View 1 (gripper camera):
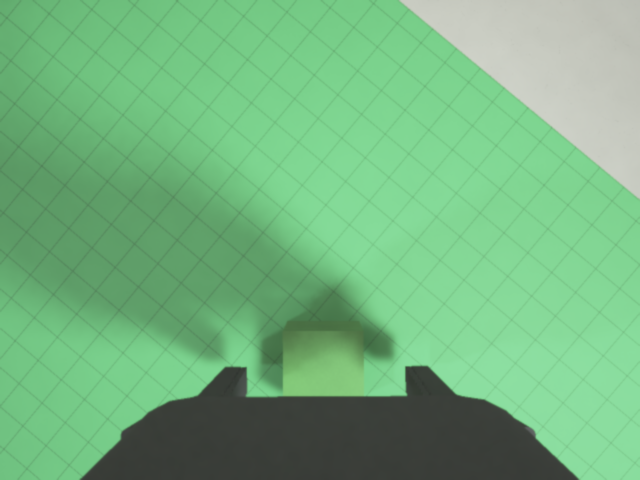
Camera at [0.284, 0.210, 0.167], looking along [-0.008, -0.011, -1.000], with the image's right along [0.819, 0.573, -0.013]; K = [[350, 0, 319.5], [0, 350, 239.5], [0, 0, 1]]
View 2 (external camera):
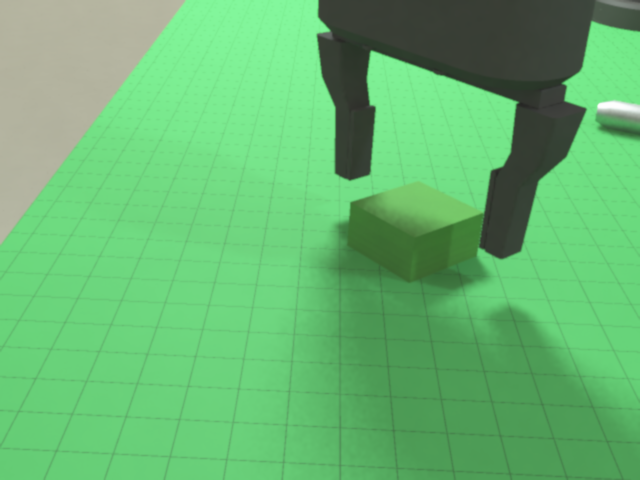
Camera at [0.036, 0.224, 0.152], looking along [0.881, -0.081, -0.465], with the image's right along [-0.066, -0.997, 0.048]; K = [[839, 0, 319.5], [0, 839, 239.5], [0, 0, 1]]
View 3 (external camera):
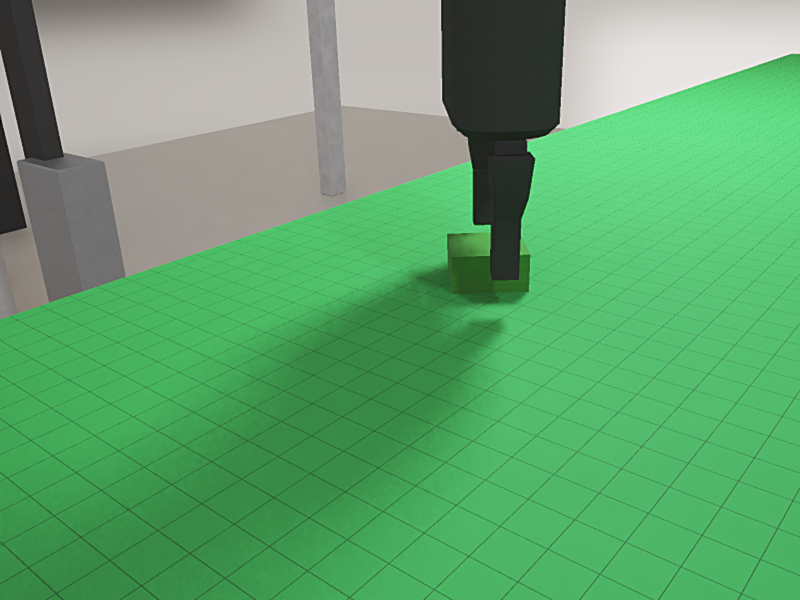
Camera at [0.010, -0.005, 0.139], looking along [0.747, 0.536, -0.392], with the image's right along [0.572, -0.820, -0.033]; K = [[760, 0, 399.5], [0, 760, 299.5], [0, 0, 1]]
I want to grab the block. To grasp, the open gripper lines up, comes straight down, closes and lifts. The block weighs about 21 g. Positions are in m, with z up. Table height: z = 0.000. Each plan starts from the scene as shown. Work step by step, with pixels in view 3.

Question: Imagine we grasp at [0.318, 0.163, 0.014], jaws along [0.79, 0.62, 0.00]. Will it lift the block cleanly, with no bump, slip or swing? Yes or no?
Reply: Open fingertips: [477, 230] and [499, 277]
Their height above the table: 0.014 m
Way in: clear.
The fingers overlap it by 0.005 m from their tips.
Width at the pads: 0.034 m
Once gripped, the pads press on it head-on.
Weight: about 21 g
Center of mass: [486, 261], 0.000 m horizontally from the middle of where it's gripped
The pads can hold that.
Answer: Yes

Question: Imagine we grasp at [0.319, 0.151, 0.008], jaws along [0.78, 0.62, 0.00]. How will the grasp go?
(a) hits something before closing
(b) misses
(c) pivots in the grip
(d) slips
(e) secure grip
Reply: Open fingertips: [497, 244] and [524, 294]
Their height above the table: 0.008 m
Way in: clear.
The fingers overlap it by 0.011 m from their tips.
Width at the pads: 0.034 m
Once gripped, the pads press on it about 5° from head-on.
Weight: about 21 g
Center of mass: [486, 261], 0.010 m horizontally from the middle of where it's gripped
The pads can hold that.
Answer: e

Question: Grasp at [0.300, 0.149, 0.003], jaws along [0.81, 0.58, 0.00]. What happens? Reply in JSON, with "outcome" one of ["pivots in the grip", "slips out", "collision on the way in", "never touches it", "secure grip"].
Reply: Open fingertips: [487, 265] and [506, 321]
Their height above the table: 0.003 m
Way in: a finger hits the block at [476, 235].
Answer: {"outcome": "collision on the way in"}
